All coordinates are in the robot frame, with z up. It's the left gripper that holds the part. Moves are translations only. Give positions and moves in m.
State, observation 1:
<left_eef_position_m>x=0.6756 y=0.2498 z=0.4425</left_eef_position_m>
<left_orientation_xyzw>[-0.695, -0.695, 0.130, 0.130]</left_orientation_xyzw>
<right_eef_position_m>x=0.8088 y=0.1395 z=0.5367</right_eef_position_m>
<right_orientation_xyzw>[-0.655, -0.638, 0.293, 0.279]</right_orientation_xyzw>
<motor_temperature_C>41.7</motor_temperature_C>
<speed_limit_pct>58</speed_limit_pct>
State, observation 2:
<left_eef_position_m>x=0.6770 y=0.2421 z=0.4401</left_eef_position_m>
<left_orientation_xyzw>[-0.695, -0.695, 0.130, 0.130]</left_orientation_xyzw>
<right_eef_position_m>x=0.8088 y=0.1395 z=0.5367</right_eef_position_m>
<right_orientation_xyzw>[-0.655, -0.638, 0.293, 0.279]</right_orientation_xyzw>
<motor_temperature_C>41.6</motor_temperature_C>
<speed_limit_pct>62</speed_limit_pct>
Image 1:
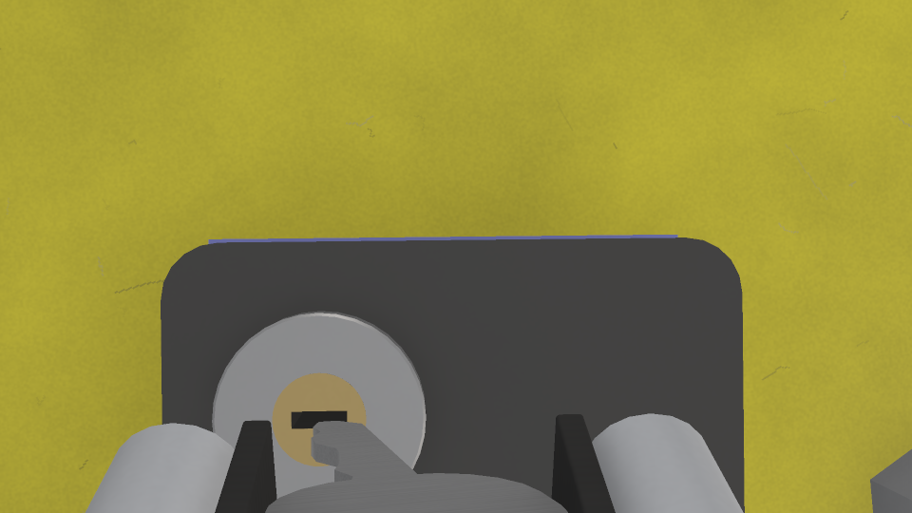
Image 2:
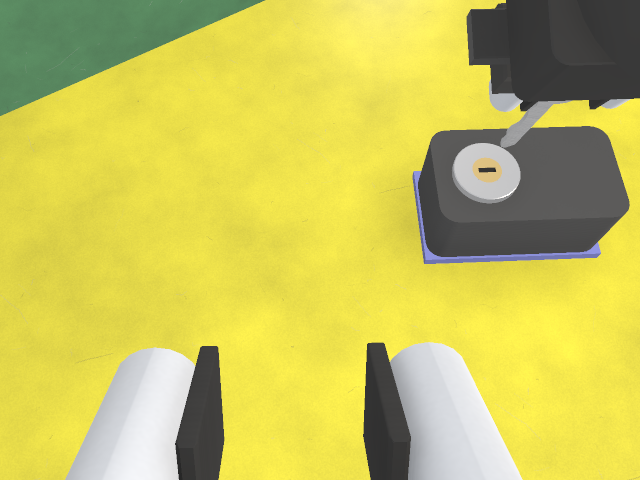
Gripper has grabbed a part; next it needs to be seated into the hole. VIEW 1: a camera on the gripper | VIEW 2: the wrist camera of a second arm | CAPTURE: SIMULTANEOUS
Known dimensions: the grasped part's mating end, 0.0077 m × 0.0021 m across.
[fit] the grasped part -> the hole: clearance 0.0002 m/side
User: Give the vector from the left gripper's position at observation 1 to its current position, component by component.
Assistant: x=0.0014 y=-0.0077 z=-0.0024

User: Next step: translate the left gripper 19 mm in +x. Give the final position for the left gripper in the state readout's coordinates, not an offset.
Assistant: x=0.6960 y=0.2421 z=0.4401
